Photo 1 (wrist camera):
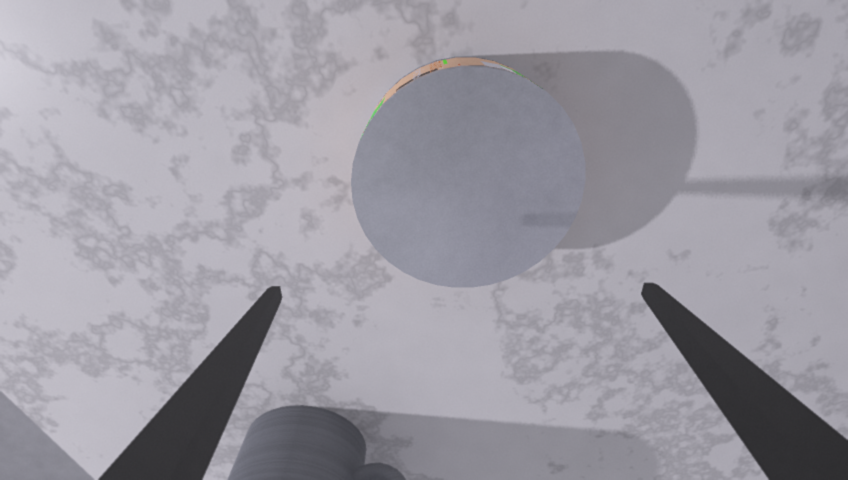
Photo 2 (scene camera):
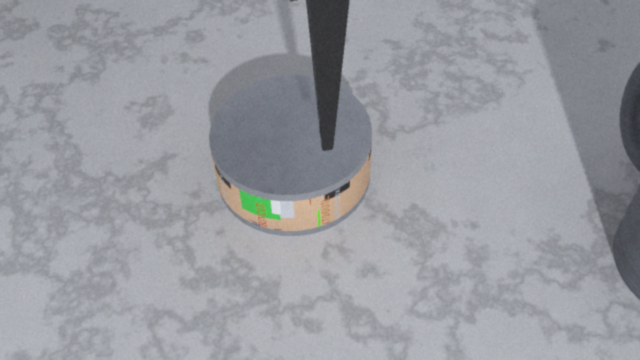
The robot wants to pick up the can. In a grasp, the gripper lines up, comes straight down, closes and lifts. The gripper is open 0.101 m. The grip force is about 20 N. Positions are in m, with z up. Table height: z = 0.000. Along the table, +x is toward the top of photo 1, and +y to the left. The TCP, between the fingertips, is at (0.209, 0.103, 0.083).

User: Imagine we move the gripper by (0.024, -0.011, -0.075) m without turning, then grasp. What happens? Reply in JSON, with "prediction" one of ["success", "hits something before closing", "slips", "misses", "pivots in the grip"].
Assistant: {"prediction": "success"}

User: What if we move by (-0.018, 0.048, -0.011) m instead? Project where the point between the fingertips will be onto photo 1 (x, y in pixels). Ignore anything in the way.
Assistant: (306, 317)

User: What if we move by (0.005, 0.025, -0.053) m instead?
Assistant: (385, 200)
